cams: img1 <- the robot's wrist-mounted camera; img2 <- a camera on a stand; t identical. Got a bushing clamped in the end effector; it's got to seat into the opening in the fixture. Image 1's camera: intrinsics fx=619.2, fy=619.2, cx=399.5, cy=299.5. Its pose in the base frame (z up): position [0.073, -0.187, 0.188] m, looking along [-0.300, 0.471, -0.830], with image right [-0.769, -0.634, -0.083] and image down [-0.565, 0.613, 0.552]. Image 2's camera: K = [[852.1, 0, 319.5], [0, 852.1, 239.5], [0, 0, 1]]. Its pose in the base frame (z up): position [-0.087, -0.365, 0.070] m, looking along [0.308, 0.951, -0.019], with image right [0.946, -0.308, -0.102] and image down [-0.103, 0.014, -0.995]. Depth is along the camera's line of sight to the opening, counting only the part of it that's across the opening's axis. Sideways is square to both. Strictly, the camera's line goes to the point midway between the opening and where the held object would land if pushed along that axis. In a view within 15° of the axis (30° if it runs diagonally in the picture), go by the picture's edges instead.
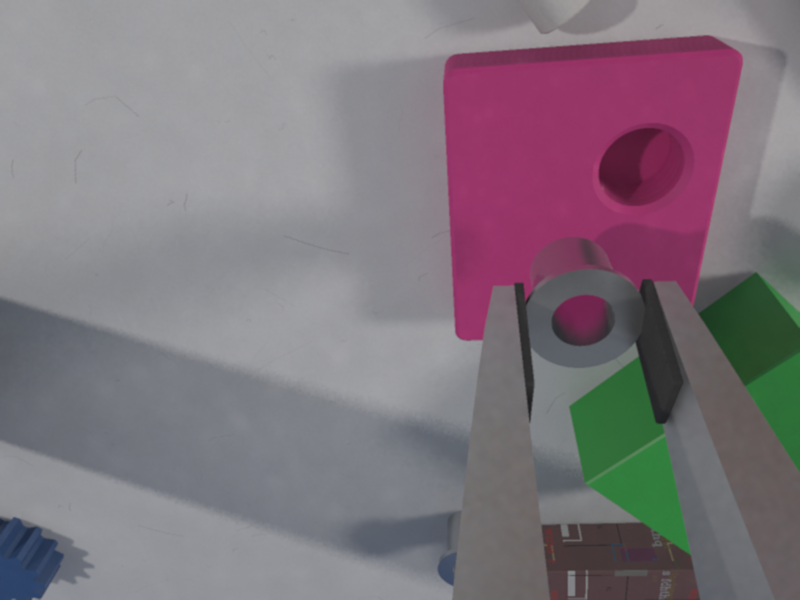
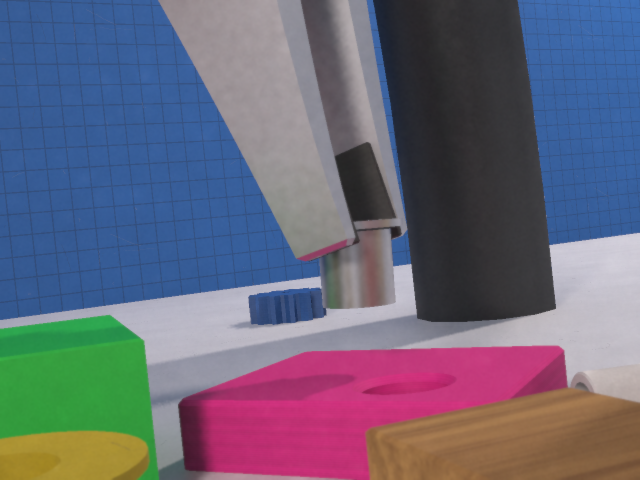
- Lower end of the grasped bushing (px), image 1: [569, 271]
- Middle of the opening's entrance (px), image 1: [642, 171]
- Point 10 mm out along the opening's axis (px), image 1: [652, 186]
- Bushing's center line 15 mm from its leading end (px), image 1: [578, 302]
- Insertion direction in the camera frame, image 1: [0.08, -0.55, 0.83]
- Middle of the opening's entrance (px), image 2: [404, 383]
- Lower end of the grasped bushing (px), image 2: [359, 304]
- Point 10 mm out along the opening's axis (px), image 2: [400, 342]
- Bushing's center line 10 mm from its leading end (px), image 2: [356, 268]
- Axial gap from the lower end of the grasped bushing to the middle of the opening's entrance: 18 mm
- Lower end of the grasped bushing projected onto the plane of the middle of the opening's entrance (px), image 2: [365, 368]
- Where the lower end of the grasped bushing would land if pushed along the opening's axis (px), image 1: [560, 239]
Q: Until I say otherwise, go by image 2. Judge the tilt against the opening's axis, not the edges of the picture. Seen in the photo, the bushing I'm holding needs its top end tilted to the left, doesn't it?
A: Yes
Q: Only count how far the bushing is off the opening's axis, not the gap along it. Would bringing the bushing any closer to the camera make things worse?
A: No
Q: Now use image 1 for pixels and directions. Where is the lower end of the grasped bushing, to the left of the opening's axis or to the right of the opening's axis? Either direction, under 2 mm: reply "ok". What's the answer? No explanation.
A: Left
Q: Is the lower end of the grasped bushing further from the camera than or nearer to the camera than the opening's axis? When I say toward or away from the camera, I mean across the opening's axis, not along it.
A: Further
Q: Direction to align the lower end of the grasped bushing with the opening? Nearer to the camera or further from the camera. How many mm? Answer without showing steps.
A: 9 mm nearer
